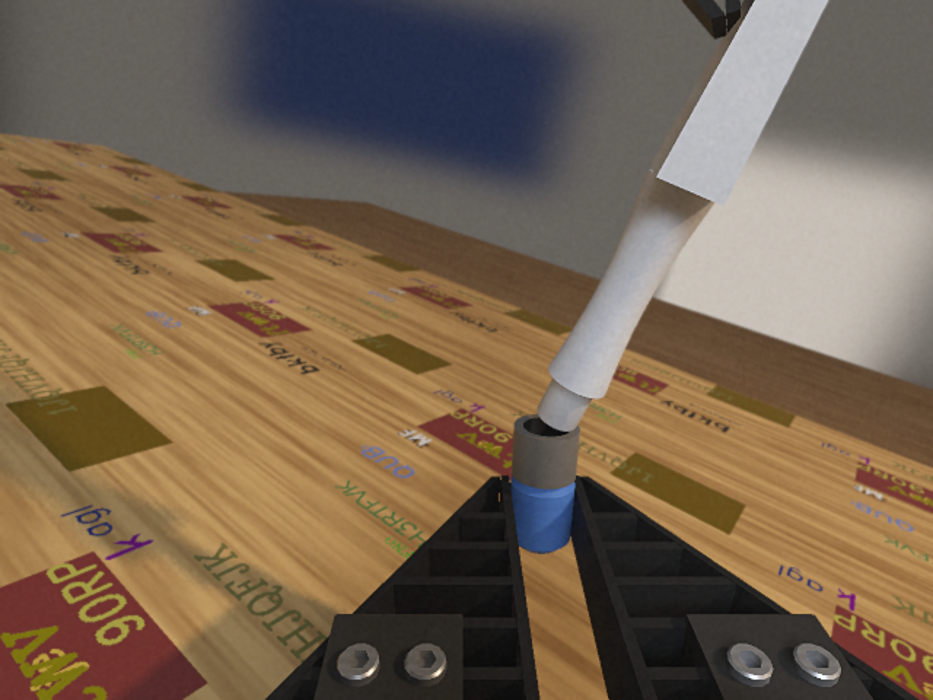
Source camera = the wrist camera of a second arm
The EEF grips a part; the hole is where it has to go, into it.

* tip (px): (555, 418)
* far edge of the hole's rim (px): (547, 417)
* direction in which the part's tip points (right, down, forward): [-0.35, 0.82, 0.45]
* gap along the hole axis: 2.6 mm
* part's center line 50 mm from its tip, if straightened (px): (580, 108)
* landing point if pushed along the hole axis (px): (554, 431)
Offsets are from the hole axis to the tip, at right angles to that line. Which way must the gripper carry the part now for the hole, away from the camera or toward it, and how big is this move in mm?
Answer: Away from the camera, 2.1 mm.
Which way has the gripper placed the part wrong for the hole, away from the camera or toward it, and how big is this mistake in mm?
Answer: Toward the camera, 2.1 mm.
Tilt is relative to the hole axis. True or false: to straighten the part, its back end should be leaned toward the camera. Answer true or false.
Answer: false
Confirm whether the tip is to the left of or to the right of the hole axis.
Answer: right
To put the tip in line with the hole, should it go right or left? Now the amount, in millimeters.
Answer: left, 1.5 mm
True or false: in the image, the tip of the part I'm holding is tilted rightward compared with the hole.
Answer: False
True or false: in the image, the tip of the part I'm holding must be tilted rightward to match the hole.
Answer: True
